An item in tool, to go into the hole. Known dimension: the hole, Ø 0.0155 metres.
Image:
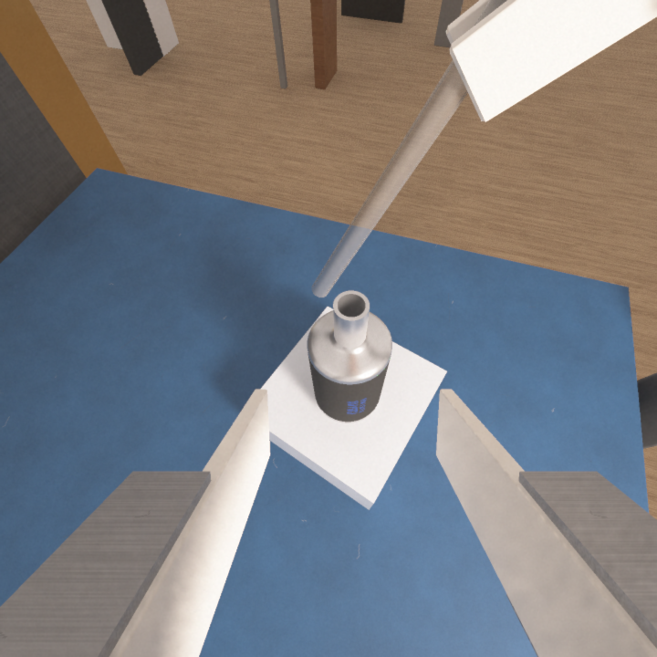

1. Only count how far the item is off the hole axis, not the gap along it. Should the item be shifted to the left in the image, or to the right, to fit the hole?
It should be shifted to the right.
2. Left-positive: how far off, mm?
16.9 mm
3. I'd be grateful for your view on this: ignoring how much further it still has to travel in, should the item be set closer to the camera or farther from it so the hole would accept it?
closer
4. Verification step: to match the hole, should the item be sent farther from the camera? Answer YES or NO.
NO
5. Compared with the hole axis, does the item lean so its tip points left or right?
left
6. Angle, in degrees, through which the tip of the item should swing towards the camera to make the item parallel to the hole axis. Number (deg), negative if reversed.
-1
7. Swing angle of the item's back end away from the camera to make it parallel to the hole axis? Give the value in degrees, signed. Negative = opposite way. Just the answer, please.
-1
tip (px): (319, 290)
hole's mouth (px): (351, 305)
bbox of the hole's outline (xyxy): [337, 293, 365, 317]
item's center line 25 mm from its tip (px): (339, 260)
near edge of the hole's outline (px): (351, 317)
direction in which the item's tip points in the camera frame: [-0.42, 0.48, 0.78]
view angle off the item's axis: 43 deg
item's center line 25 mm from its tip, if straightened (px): (316, 257)
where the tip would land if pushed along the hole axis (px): (320, 302)
